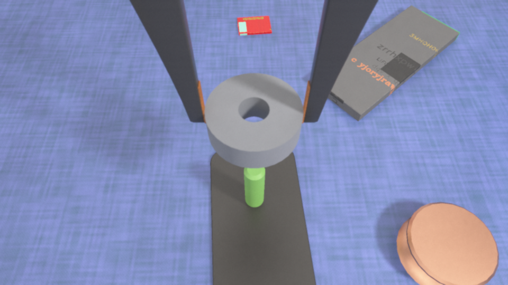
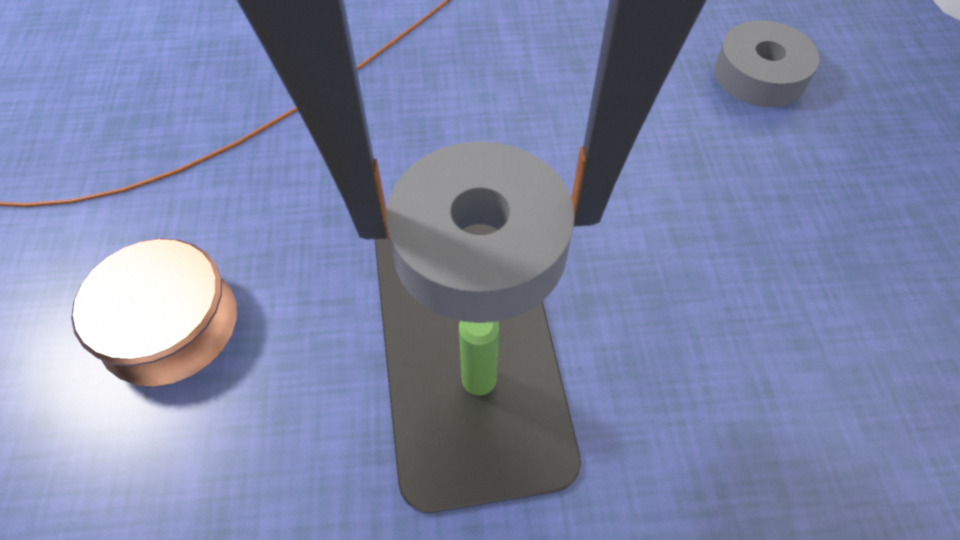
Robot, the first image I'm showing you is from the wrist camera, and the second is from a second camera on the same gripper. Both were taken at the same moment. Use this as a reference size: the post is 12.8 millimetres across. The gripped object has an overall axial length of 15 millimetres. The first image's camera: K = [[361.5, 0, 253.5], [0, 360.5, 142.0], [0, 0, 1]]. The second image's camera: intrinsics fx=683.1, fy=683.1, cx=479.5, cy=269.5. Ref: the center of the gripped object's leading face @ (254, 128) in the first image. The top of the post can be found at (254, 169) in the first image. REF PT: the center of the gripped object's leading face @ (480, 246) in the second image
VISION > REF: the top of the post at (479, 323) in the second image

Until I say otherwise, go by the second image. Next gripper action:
It's lined up and straight, so guide it straight on.
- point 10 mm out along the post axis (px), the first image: (254, 160)
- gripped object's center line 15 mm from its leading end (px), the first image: (254, 109)
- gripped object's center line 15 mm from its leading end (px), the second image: (480, 211)
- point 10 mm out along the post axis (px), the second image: (479, 308)
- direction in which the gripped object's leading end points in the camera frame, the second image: [0.00, 0.54, 0.84]
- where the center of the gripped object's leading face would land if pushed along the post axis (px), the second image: (480, 323)
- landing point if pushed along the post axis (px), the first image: (254, 169)
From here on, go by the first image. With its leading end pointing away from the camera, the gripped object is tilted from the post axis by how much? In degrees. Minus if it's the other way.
0.1
